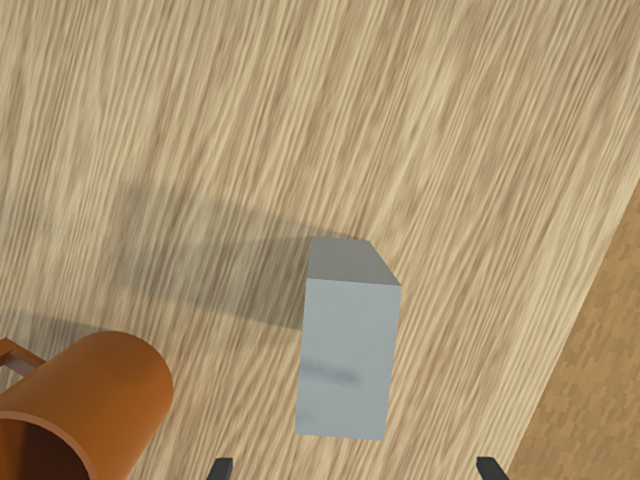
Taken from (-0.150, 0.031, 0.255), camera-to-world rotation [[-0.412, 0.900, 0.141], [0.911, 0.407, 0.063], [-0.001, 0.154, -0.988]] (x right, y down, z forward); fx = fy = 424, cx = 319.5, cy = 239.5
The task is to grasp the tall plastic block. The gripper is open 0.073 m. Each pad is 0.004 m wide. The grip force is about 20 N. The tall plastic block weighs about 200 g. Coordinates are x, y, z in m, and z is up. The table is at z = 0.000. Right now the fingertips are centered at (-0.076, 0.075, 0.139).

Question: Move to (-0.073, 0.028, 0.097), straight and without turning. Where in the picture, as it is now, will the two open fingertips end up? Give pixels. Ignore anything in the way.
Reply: (139, 352) and (324, 351)

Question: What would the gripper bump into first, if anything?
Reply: The tall plastic block

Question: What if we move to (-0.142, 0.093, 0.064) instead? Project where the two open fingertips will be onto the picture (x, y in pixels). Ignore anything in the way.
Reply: (356, 247) and (516, 247)

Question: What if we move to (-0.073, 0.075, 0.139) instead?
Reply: (228, 473) and (470, 472)

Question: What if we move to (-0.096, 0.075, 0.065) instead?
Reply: (281, 320) and (437, 319)

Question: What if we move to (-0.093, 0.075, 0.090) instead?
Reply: (272, 348) and (451, 348)
